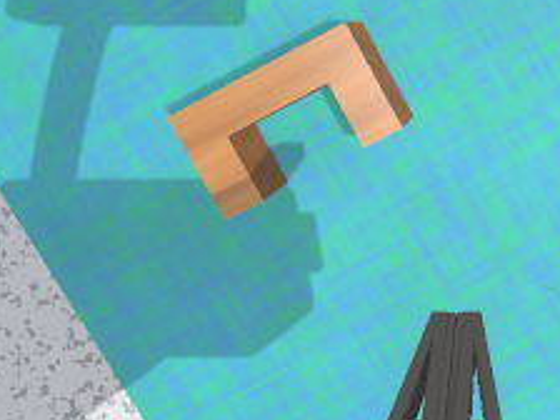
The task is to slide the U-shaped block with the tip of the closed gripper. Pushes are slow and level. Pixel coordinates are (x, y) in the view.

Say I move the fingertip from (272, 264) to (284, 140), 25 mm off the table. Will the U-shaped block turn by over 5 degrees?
No.
